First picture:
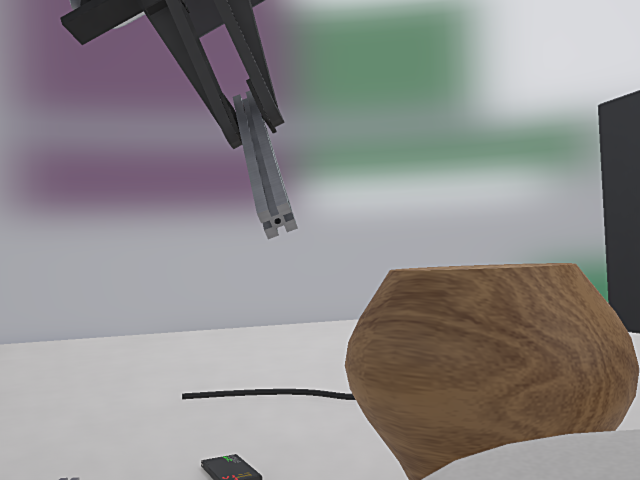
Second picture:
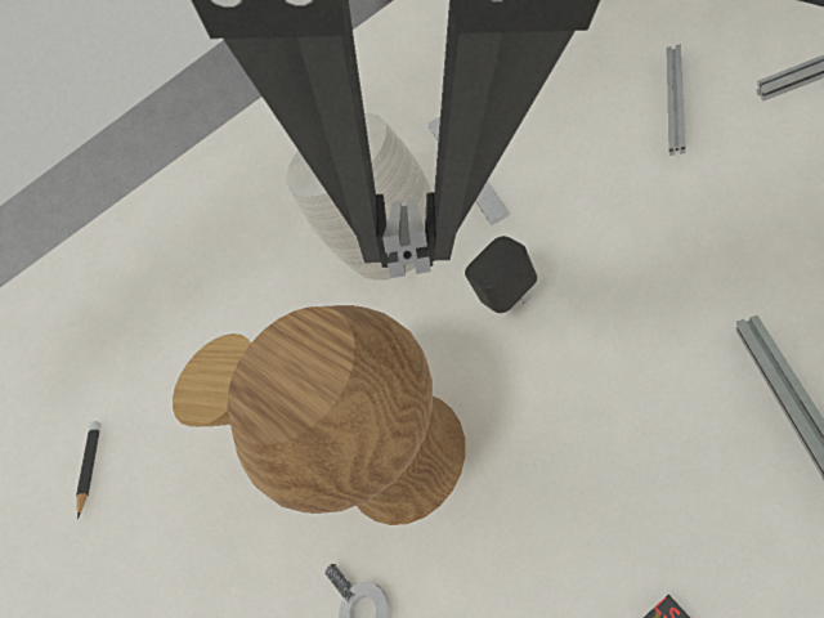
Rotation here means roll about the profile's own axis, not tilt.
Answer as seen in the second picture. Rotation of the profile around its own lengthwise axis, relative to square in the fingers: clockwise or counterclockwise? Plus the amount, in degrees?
counterclockwise, 8°

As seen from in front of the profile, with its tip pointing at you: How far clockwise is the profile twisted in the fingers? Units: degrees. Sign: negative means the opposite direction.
8

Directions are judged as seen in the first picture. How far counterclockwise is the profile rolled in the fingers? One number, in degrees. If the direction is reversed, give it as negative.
-8

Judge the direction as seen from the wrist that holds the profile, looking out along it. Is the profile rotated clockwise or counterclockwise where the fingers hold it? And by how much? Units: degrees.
counterclockwise, 8°
